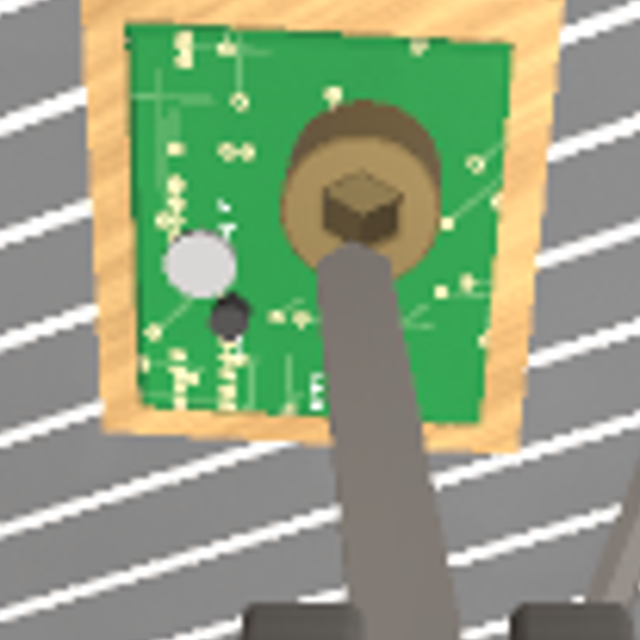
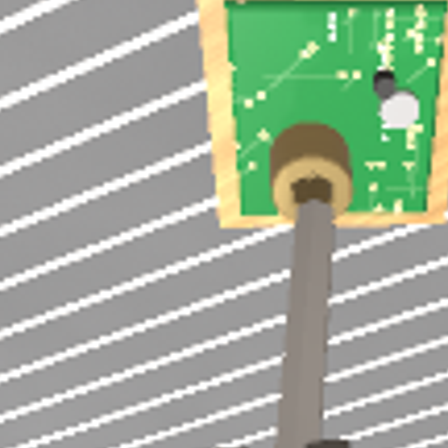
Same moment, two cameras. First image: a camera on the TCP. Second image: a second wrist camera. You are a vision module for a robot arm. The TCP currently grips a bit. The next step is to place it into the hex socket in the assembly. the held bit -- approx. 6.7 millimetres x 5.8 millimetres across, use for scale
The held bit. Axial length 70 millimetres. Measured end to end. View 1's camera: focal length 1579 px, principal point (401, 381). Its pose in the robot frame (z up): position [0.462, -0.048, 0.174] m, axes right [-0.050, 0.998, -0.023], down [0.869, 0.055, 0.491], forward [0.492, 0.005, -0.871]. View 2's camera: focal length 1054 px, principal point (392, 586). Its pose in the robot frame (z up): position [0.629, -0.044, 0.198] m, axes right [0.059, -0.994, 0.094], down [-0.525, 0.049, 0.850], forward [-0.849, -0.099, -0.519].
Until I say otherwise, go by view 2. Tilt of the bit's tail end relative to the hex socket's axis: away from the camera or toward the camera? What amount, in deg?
1° away
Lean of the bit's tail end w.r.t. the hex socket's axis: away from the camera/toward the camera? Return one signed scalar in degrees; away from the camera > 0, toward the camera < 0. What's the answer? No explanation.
1
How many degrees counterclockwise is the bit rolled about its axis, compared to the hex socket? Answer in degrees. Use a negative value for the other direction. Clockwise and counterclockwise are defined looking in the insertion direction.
4
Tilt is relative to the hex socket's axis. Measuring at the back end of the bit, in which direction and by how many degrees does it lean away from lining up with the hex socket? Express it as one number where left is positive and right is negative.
+6°
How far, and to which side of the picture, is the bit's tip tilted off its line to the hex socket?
6° to the right
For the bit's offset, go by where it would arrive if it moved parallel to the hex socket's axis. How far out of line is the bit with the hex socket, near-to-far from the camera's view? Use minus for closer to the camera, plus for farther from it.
-2.0 mm
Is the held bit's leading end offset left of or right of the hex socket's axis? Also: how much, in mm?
0.3 mm right
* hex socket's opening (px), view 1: (360, 214)
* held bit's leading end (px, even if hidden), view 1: (352, 276)
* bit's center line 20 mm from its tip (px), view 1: (370, 397)
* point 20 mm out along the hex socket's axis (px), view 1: (347, 323)
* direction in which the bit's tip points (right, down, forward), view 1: [-0.09, -0.48, 0.87]
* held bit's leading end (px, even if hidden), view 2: (316, 214)
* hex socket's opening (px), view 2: (312, 193)
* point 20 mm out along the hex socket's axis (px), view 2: (319, 277)
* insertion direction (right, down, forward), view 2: [-0.09, -0.85, 0.52]
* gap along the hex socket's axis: 7.8 mm
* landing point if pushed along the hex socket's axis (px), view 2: (313, 182)
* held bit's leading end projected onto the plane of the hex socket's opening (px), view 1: (357, 236)
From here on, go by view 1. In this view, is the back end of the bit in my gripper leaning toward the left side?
No
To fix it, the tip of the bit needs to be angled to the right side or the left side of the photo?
It needs to be angled to the right side.
